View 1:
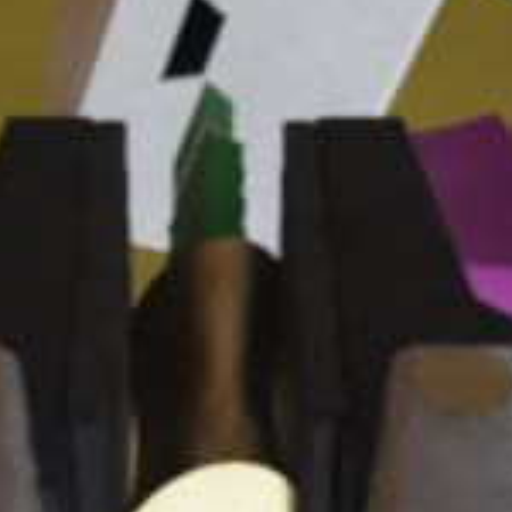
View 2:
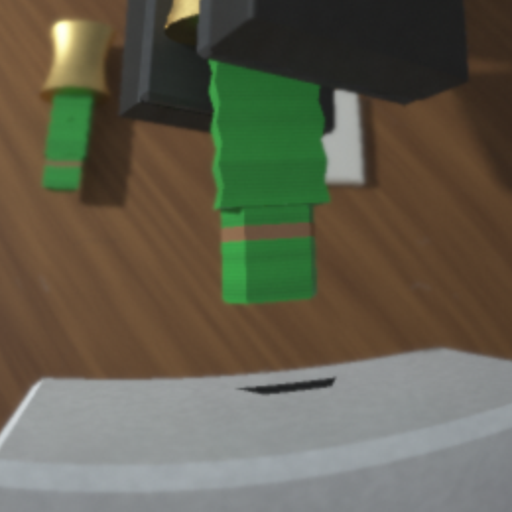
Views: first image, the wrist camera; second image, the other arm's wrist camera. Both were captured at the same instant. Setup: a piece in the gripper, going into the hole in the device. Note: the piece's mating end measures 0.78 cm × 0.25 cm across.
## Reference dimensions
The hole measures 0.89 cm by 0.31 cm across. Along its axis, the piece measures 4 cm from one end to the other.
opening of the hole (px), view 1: [195, 41]
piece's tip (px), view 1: [205, 123]
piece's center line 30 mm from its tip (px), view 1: [204, 425]
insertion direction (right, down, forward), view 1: [0.00, -0.68, 0.73]
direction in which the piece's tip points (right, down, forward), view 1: [0.00, -0.68, 0.73]
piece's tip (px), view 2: [275, 300]
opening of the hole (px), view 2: [292, 387]
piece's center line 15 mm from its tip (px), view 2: [266, 113]
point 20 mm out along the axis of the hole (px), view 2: [285, 146]
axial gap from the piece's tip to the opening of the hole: 8 mm
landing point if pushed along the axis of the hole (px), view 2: [275, 393]
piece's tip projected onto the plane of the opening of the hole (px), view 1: [205, 64]

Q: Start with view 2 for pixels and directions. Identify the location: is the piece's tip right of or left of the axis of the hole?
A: left

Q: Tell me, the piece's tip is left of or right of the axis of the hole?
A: left

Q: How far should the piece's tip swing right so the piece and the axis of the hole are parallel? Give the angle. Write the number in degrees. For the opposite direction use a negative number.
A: 0.0

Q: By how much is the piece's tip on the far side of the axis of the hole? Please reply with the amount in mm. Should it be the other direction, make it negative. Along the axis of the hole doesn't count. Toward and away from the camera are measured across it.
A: -2

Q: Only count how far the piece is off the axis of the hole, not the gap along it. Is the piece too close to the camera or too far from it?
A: Too close
